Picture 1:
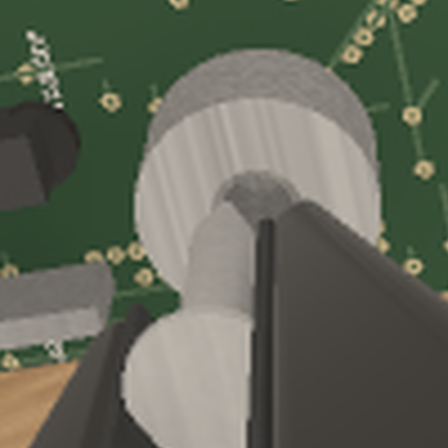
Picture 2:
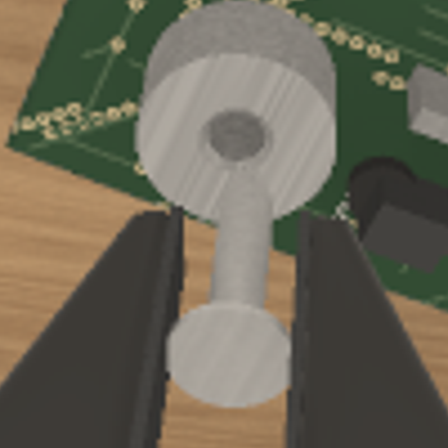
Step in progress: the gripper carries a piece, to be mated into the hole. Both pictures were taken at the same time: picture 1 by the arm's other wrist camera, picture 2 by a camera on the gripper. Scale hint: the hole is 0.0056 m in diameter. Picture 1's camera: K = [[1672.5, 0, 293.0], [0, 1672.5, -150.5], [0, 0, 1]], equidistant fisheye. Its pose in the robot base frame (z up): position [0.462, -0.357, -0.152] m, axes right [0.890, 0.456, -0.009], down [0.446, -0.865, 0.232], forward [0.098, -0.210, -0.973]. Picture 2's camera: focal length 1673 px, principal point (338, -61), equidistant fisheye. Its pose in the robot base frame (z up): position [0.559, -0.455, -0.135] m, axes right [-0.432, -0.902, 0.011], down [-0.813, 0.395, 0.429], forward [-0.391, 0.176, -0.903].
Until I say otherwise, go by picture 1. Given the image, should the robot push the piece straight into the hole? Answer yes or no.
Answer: No. Swing the piece's tail end 2° away from the camera, pivoting on its tip. Shift the piece 2.5 mm right. Then guide it straight in.
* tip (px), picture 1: (226, 205)
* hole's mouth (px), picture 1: (257, 212)
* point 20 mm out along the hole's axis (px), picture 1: (249, 339)
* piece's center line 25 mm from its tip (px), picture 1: (212, 356)
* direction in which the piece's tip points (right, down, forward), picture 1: [0.00, -0.19, 0.98]
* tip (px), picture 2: (252, 160)
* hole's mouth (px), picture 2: (236, 141)
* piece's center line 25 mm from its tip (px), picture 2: (233, 325)
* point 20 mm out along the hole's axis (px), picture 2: (226, 265)
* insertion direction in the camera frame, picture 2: [-0.01, -0.43, 0.90]
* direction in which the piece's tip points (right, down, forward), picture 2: [0.02, -0.45, 0.89]
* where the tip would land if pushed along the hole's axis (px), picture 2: (252, 159)
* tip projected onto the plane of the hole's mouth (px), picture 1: (226, 204)
